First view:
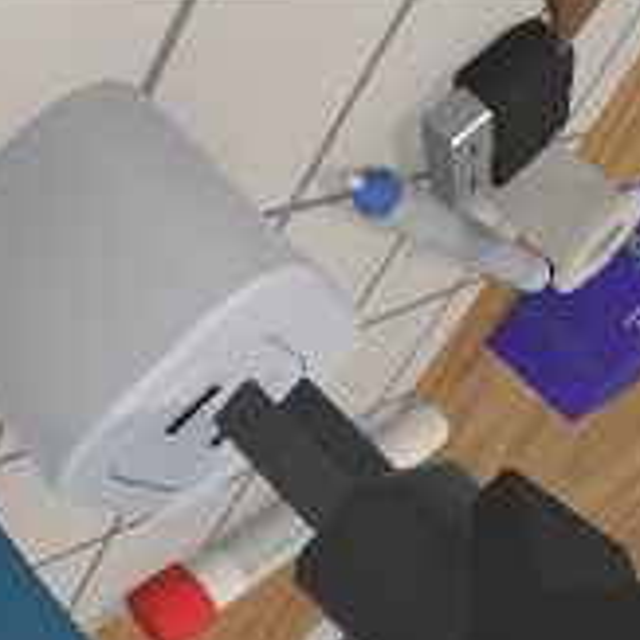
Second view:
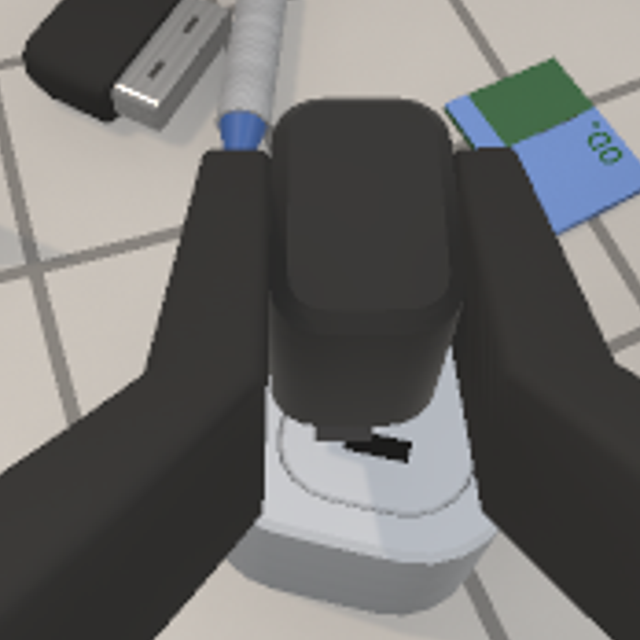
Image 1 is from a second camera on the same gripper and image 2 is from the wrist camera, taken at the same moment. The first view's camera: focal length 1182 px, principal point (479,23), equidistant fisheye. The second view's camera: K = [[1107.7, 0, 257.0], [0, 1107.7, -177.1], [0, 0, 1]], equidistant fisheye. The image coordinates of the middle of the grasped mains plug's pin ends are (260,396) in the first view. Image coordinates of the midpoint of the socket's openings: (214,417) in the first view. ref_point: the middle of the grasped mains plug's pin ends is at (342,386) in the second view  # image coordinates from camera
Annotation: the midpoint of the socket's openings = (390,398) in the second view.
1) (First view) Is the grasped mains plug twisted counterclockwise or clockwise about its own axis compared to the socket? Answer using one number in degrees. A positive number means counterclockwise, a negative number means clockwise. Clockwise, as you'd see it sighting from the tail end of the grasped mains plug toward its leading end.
15.1
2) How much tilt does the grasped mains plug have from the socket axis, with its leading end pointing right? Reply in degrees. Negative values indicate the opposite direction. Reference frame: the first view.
0.1
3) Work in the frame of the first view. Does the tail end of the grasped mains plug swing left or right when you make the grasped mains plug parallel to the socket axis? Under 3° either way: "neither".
neither
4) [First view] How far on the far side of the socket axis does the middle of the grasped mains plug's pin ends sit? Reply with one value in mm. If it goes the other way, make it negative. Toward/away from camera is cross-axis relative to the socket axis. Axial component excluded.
-2
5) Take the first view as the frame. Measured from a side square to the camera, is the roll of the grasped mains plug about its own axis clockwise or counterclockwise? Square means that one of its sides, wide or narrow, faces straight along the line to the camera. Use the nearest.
Counterclockwise
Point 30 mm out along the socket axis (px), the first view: (398,612)
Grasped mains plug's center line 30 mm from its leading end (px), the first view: (451,591)
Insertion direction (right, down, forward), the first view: [-0.70, -0.58, 0.40]
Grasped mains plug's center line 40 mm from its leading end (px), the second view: (364,214)
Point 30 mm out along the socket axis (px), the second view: (417,281)
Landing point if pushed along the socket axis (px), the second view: (341,394)
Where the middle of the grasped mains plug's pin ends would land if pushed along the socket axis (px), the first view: (247,381)
